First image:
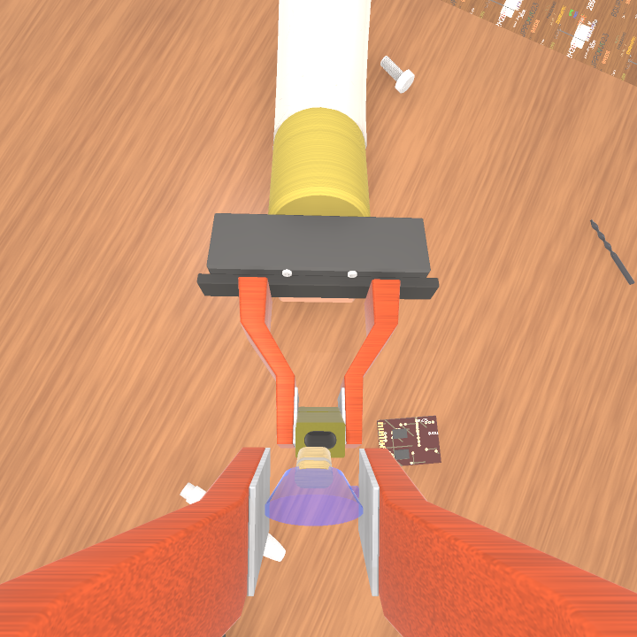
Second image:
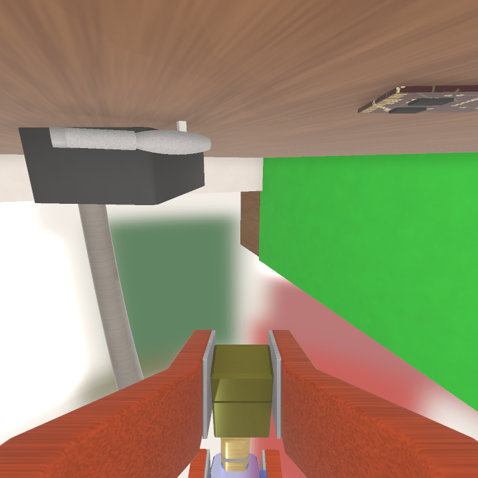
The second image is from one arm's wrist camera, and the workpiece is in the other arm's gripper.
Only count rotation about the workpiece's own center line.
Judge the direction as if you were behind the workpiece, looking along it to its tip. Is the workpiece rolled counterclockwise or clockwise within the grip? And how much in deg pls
0°
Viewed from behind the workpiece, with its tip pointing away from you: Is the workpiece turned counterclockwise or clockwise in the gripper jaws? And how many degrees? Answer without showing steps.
0°
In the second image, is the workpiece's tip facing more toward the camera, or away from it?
Toward
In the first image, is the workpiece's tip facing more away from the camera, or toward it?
Away
